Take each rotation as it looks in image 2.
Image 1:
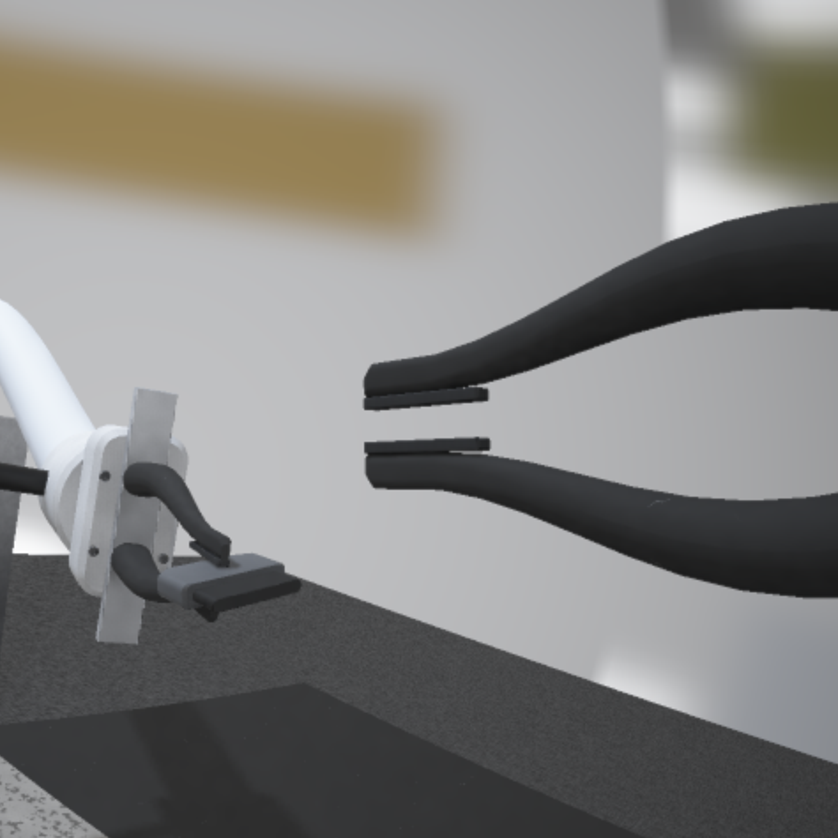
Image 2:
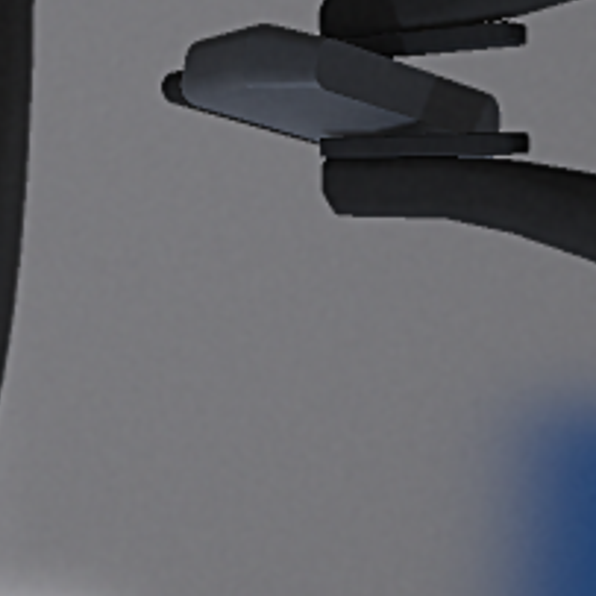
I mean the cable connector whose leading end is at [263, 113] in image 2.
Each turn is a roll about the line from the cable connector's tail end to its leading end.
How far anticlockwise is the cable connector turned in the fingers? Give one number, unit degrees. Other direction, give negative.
-12.8

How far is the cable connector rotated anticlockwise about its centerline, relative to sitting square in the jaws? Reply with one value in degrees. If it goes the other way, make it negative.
-12.8

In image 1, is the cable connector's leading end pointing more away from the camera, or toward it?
Toward
